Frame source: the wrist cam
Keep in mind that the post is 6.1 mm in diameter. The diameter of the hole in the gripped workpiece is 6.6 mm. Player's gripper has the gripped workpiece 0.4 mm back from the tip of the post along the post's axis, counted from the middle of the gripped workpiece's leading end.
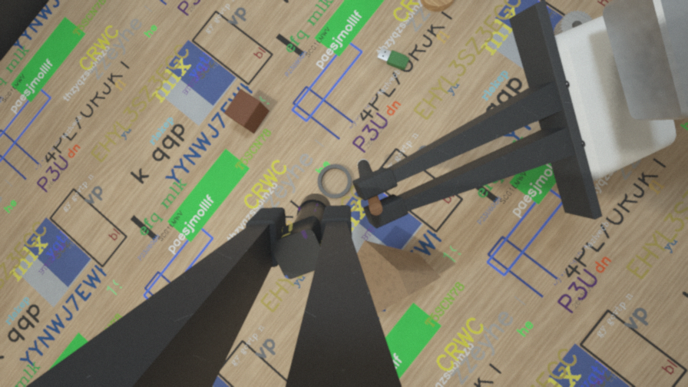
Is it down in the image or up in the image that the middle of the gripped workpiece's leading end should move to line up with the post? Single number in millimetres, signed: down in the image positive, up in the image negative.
+1
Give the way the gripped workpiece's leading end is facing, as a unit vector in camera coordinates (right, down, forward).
[0.02, -0.25, 0.97]
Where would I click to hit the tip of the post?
(376, 209)
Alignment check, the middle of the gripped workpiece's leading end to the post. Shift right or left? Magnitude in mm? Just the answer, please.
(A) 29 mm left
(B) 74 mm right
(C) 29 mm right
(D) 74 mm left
C
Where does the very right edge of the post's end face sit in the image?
(382, 209)
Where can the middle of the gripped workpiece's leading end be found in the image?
(315, 208)
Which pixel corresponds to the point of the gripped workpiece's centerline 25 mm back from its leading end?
(309, 225)
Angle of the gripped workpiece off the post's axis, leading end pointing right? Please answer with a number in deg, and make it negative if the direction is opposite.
+1
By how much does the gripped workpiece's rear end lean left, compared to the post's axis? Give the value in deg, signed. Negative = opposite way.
+1
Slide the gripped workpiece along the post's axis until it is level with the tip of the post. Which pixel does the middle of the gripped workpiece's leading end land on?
(315, 207)
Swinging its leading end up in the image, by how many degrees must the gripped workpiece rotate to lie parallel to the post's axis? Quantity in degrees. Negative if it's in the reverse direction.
-2
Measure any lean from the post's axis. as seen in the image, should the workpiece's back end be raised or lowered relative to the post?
it should be raised.
